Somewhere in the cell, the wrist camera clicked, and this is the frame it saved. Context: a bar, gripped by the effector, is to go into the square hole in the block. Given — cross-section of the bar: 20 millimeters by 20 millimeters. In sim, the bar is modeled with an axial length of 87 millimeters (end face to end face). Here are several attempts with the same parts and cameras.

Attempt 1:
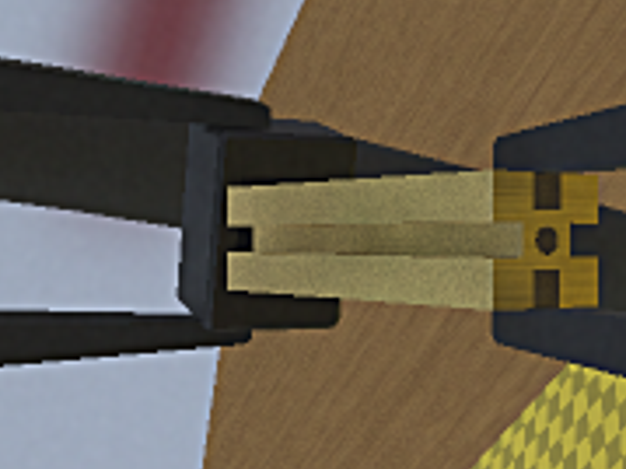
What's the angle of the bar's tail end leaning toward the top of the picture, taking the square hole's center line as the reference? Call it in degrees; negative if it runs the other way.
+12
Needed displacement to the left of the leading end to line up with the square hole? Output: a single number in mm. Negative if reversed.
-13
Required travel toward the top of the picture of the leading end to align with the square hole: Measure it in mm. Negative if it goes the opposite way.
-6
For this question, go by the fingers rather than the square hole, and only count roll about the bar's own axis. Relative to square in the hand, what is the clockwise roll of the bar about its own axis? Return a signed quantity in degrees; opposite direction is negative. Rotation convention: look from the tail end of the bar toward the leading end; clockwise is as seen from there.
0
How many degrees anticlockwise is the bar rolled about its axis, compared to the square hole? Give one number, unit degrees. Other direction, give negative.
-1

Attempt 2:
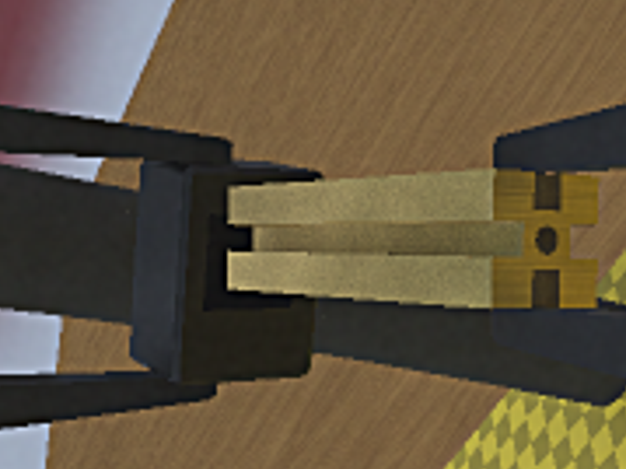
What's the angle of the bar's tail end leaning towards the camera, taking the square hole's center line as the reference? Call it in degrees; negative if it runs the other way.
+2
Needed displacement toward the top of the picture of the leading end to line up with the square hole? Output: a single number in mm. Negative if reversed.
-6
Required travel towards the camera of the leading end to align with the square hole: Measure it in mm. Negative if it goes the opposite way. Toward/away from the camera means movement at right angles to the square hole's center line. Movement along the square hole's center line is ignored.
-6
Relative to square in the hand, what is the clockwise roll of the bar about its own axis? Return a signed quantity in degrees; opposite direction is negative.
+1
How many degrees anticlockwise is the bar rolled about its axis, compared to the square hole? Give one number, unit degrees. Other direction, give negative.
-1

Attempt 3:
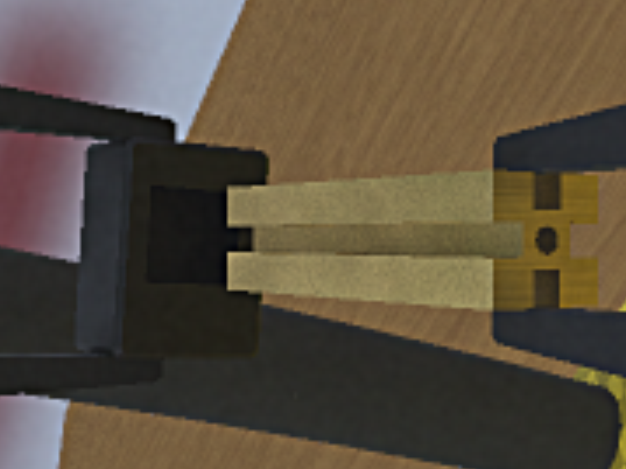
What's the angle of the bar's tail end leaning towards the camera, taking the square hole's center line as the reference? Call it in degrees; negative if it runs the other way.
0
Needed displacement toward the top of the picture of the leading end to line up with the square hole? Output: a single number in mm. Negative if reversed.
0
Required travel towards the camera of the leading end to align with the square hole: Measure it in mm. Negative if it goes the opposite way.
+5
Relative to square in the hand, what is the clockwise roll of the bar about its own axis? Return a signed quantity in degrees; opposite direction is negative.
0
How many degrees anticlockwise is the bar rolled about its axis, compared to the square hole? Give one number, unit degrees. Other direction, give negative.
+3

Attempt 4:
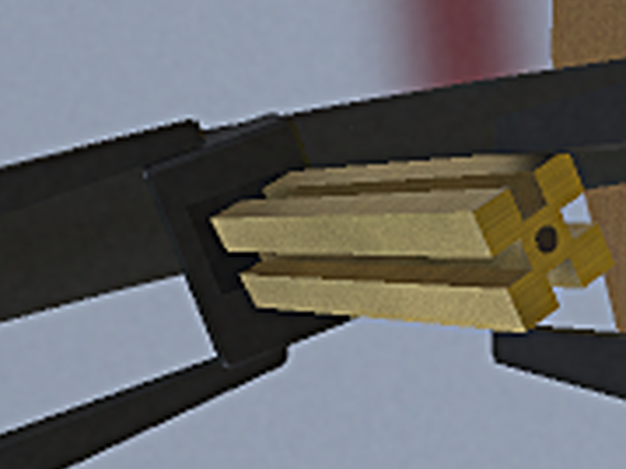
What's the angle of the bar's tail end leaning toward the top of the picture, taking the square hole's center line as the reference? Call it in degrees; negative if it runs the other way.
+7
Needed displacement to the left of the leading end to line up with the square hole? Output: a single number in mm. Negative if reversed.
+3
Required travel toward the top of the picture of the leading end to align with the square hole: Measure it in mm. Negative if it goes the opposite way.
-1
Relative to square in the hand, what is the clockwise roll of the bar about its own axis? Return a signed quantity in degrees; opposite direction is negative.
-29
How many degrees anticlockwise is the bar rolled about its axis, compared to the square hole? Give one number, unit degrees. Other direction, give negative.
+6

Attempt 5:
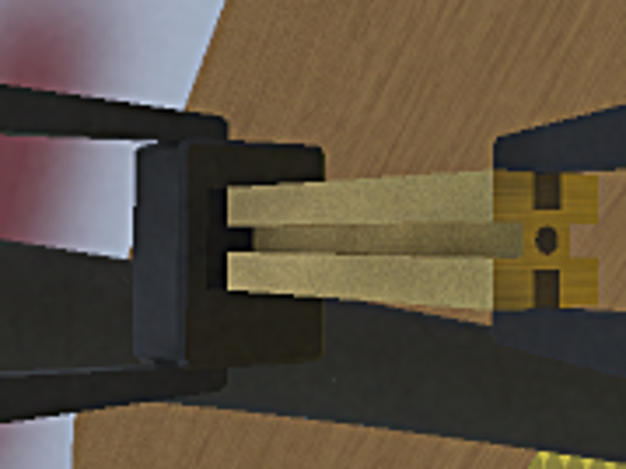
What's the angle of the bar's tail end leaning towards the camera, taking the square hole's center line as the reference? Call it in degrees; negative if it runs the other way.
0
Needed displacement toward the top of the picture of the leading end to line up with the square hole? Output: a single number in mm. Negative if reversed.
0
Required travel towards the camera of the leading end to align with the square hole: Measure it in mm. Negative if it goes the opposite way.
0
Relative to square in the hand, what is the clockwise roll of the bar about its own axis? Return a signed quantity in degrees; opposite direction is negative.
0
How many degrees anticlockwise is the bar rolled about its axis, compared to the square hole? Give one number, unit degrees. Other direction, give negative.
0

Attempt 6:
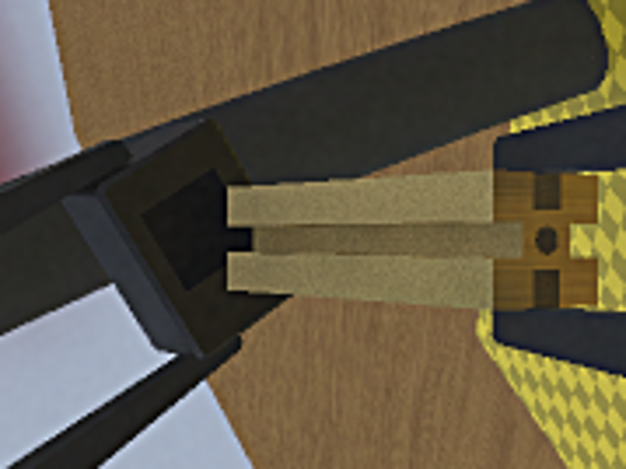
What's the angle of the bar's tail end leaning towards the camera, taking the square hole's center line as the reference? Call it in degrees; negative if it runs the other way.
+1
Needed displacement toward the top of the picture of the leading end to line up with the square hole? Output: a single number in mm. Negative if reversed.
+2
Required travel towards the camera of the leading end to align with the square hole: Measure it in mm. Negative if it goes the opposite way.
-3
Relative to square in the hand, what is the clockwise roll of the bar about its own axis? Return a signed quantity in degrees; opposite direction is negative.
0
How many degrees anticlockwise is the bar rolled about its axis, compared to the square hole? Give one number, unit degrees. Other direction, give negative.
-33

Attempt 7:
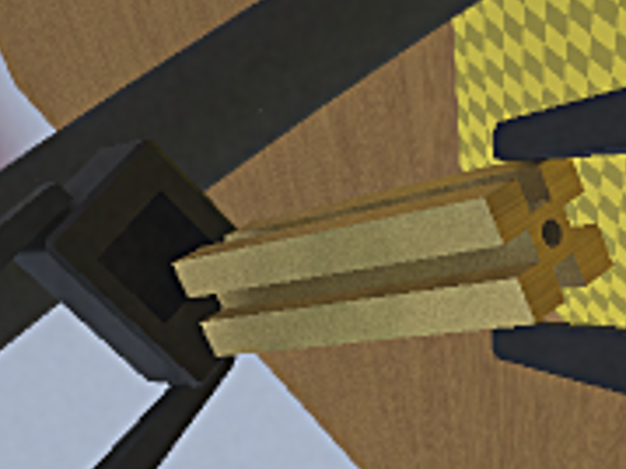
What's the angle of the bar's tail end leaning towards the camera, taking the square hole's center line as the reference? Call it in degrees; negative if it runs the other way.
-5
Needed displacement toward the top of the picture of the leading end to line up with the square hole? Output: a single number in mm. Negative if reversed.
+7
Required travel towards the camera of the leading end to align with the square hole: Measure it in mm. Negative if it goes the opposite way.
+1
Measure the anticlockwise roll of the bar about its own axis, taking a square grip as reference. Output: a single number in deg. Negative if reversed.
+24
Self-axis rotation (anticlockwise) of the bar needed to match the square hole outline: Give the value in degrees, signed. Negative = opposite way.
+22

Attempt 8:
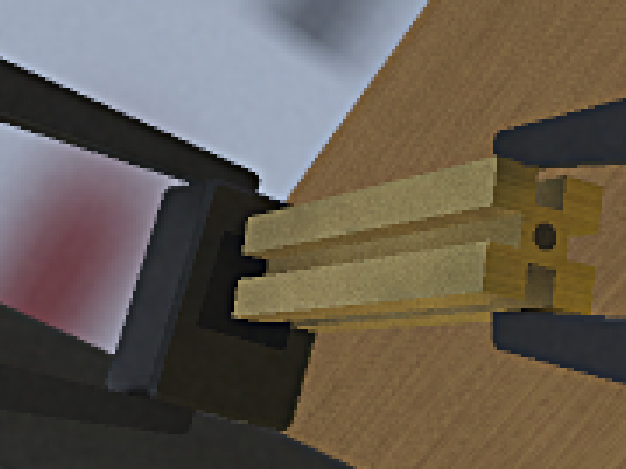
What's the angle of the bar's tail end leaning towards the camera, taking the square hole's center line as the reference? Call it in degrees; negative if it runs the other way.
+1
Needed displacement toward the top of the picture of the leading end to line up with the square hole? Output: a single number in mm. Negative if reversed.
-3
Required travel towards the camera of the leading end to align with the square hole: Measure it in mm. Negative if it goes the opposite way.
+1
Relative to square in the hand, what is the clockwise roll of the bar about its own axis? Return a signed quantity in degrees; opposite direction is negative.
+11
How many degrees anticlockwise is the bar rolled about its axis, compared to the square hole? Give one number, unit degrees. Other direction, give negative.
+6
